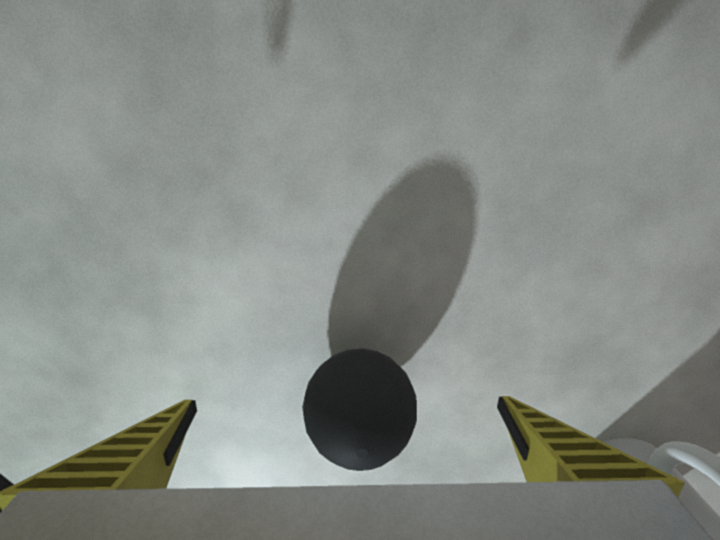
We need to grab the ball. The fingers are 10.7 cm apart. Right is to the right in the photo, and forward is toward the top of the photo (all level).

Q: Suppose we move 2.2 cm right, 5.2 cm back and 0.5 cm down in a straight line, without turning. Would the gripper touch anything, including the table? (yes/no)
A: no
